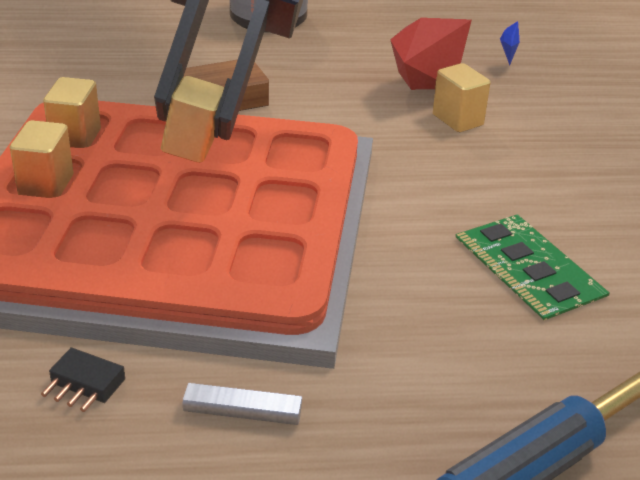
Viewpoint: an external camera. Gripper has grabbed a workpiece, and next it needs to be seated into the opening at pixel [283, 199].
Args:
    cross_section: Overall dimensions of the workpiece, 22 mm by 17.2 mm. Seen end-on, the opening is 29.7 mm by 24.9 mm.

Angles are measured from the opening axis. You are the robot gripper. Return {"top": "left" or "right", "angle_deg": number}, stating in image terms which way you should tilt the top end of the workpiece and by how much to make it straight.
{"top": "left", "angle_deg": 14}

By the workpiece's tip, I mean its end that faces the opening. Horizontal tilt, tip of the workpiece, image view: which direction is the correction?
Right

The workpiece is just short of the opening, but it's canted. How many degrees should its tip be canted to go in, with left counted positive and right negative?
-14°

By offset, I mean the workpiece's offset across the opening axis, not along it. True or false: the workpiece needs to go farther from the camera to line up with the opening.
False

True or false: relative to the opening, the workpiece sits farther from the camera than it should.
True

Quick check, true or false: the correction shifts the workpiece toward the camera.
True

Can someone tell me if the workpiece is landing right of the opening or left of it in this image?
It's landing left of it.

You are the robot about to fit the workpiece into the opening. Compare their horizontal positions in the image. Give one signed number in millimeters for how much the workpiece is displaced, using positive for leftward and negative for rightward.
+37.5 mm

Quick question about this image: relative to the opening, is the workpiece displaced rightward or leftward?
It's displaced leftward.

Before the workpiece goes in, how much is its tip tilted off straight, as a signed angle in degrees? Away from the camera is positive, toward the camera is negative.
-2°

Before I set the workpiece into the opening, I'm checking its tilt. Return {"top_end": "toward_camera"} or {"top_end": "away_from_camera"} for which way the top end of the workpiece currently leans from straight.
{"top_end": "away_from_camera"}

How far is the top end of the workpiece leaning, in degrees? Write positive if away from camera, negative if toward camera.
+2°
